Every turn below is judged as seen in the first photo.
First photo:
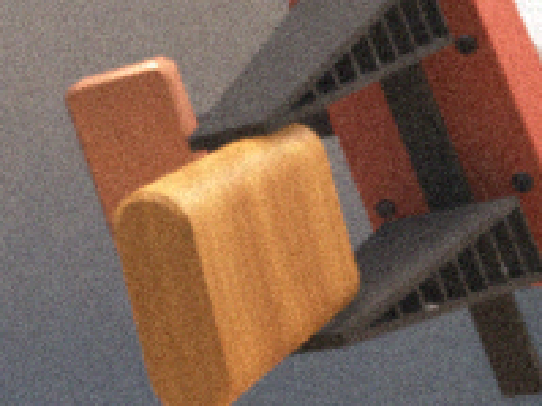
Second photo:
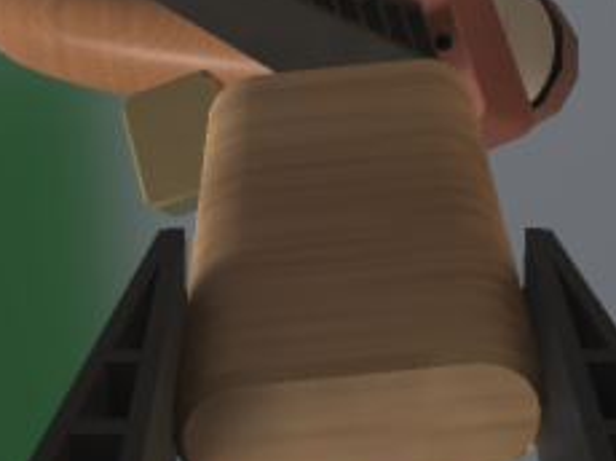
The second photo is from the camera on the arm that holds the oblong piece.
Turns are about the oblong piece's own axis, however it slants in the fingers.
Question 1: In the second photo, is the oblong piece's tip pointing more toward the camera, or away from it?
Away

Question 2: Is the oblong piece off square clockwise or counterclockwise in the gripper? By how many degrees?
6 degrees clockwise
